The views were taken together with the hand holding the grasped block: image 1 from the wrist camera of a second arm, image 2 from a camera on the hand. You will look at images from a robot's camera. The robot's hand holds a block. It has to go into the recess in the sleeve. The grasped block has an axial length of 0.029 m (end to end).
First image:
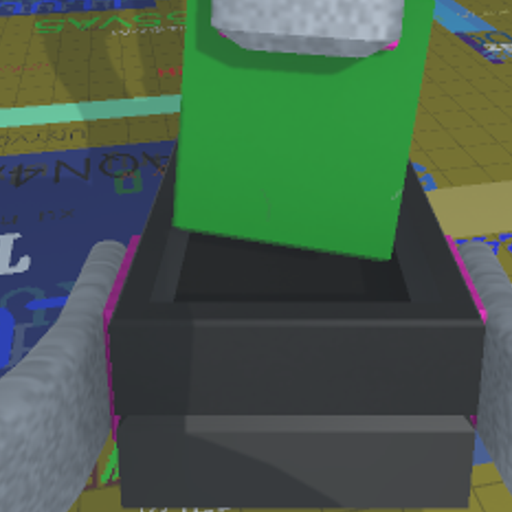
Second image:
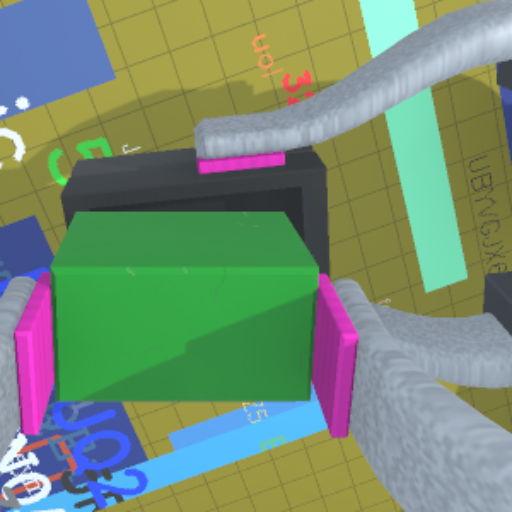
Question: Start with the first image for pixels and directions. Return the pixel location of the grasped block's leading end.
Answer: (298, 171)

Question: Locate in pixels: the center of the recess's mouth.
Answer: (291, 201)

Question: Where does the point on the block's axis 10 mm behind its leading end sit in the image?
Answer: (306, 100)

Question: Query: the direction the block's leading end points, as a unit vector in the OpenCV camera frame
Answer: [-0.10, 0.94, 0.33]

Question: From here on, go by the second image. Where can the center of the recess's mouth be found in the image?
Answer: (200, 260)

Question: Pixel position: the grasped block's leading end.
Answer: (179, 264)

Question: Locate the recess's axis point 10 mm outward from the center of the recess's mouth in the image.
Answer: (202, 286)

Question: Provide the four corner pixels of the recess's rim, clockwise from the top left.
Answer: (79, 209), (310, 185), (316, 309), (100, 329)

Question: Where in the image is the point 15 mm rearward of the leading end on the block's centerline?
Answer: (181, 297)

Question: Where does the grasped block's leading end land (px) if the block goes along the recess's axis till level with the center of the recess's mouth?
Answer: (179, 258)

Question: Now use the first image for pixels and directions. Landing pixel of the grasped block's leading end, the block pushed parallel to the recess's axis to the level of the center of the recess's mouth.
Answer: (298, 187)

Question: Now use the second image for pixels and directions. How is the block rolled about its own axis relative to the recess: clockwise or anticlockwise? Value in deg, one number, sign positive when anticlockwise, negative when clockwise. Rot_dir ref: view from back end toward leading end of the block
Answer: -7.0

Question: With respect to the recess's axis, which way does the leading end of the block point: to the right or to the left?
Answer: left

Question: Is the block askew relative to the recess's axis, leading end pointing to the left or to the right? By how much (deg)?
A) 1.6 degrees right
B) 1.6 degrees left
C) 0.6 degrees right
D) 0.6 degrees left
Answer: B

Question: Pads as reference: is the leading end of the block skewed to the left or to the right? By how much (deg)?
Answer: 0.9 degrees left

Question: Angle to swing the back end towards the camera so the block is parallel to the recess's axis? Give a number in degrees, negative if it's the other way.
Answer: -6.1

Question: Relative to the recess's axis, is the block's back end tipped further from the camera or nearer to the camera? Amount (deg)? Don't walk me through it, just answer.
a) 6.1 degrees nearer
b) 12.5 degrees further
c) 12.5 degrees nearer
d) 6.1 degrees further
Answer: a

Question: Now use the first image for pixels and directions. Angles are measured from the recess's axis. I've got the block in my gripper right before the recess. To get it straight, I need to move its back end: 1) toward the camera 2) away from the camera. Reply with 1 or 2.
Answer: 2
